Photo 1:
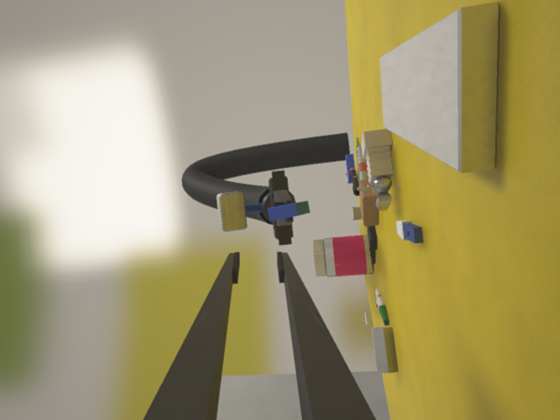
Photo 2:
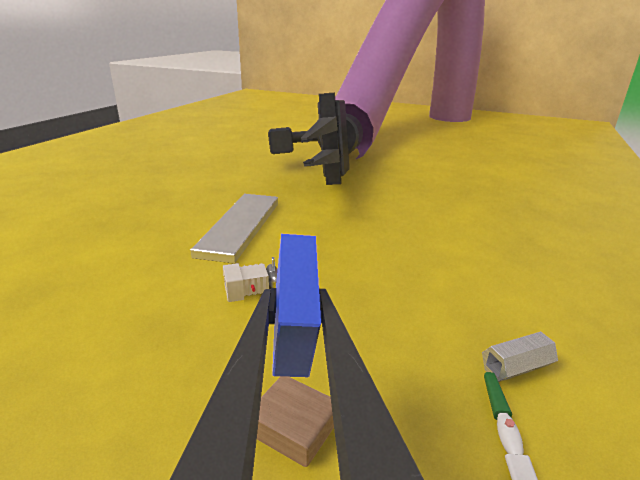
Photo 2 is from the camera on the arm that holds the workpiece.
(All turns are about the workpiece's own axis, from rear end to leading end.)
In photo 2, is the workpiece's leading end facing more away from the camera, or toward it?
Away
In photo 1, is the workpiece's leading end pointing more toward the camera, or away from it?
Toward
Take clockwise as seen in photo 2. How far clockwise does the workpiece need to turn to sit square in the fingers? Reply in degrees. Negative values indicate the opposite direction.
-6
